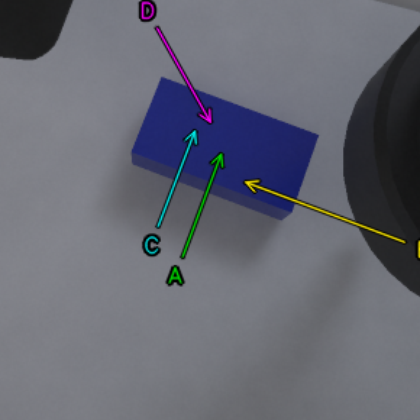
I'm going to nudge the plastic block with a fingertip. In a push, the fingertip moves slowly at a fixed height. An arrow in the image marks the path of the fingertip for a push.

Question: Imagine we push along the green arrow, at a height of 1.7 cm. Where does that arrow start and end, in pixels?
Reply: From (182, 257) to (221, 154)

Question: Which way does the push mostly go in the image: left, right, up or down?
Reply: up

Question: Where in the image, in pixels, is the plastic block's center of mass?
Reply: (222, 150)

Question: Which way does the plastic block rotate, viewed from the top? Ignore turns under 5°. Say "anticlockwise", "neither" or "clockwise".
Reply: neither
